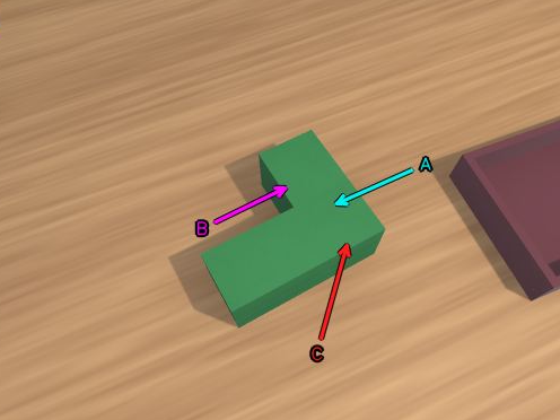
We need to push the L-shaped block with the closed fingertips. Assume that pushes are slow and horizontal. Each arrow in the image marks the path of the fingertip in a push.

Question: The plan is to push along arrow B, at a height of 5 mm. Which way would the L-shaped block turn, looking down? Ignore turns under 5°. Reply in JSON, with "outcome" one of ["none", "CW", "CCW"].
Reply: {"outcome": "CW"}
